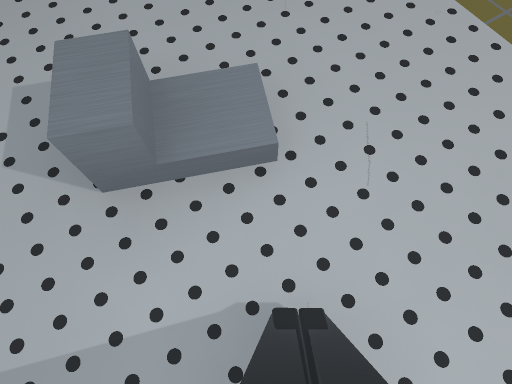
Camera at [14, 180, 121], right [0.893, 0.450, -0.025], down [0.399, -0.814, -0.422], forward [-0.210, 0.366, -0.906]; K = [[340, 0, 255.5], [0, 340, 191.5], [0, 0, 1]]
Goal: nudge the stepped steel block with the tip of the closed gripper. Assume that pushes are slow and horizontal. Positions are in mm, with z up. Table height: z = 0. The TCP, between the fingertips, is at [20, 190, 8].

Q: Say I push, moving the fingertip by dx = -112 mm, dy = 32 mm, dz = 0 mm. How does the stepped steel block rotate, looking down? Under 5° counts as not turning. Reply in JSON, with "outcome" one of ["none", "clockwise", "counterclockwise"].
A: {"outcome": "clockwise"}

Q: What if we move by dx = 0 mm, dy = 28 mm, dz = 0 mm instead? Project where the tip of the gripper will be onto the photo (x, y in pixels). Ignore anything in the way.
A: [330, 250]
